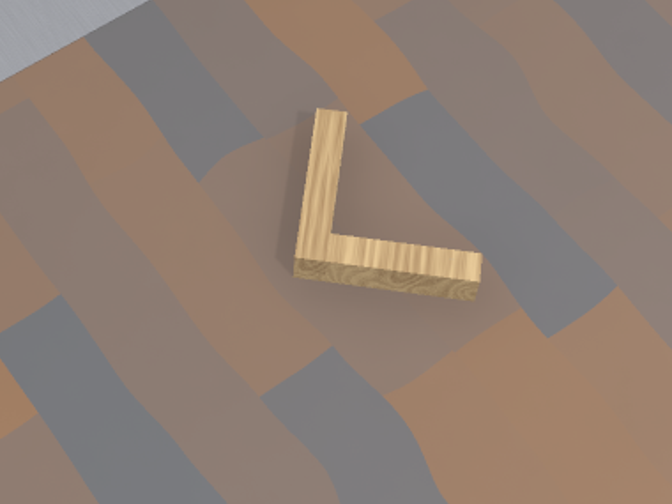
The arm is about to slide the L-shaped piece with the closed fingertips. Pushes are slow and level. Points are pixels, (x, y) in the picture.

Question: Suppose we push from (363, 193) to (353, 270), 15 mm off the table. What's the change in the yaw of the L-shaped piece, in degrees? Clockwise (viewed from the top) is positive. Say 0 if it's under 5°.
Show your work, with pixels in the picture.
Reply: In the picture, it goes mostly down.
The center of mass is at (357, 227). Projected to the push's height, it's at (358, 223).
The push's line passes through the center of mass.
Pushing down, through the center of mass, slides it with almost no turn.
Answer: 0
